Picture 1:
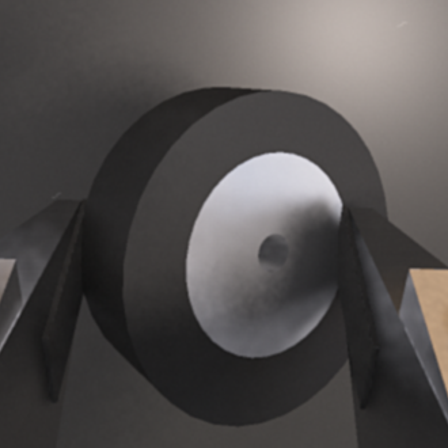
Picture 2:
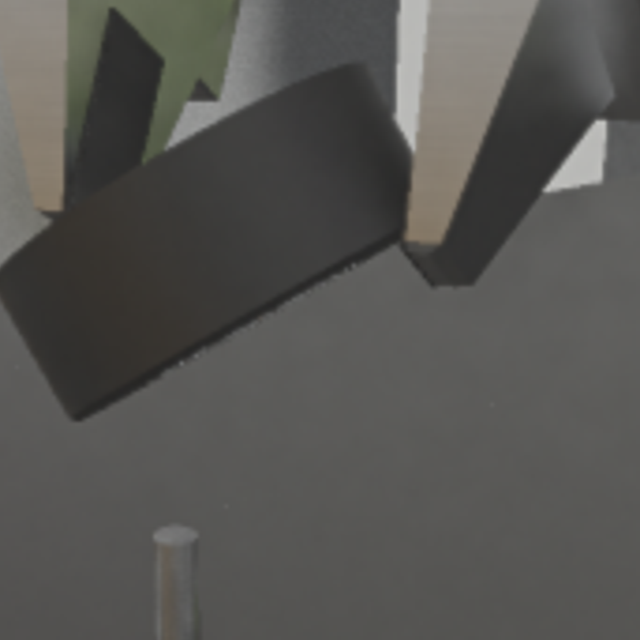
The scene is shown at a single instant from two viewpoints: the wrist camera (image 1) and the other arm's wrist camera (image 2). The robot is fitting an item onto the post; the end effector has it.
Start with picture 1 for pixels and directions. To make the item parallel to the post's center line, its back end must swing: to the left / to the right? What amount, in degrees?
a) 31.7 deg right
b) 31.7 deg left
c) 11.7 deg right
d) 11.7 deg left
b
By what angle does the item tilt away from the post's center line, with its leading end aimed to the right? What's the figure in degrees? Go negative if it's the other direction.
-31.7
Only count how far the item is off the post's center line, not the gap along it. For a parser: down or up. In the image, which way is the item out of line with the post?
down
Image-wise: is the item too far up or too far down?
Too far down
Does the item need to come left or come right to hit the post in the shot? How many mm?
Right, 6.2 mm
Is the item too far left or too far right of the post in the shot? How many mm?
Left, 6.2 mm
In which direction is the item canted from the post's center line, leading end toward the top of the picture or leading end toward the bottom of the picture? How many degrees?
Down, 1.3 deg
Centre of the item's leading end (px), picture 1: x=212, y=227
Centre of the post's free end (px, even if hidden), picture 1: x=245, y=152
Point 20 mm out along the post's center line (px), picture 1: x=250, y=173
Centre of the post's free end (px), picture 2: x=175, y=532
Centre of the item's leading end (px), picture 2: x=257, y=321
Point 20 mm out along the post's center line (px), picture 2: x=169, y=350
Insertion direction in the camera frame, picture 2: [-0.01, 0.91, 0.41]
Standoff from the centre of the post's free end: 22.0 mm
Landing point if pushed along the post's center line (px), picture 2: x=257, y=516
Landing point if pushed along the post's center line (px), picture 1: x=213, y=194
